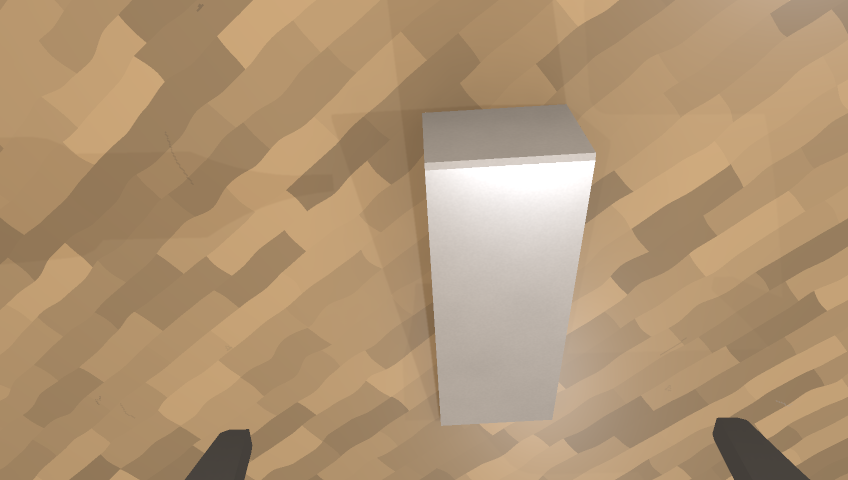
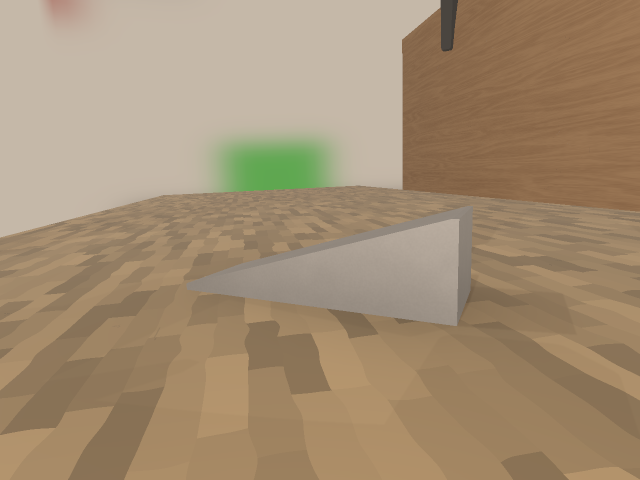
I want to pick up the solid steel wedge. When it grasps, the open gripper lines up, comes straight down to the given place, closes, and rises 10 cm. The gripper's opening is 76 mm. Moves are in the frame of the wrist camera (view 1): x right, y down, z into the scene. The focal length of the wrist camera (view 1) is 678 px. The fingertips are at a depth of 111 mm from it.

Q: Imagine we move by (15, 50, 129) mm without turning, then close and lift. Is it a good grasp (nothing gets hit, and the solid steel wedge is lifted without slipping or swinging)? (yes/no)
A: no

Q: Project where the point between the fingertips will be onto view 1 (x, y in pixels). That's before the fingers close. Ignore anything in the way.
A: (492, 469)

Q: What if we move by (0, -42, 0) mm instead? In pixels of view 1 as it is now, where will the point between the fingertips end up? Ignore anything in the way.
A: (483, 175)

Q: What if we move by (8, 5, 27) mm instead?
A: (512, 421)

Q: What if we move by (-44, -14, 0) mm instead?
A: (215, 345)
